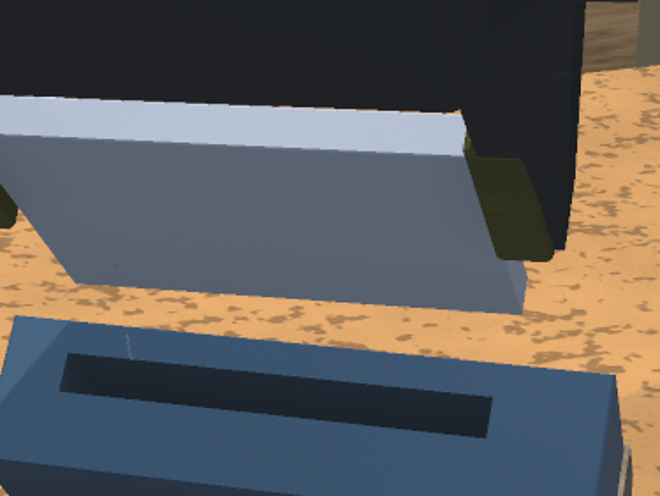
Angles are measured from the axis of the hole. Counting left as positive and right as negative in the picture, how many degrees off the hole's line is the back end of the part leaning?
3°

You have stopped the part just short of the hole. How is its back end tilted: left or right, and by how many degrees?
Left, 3°

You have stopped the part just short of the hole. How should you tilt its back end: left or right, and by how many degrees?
Right, 3°

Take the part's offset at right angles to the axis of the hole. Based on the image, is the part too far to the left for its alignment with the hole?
No

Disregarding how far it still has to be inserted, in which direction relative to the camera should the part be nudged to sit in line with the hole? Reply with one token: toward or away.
toward
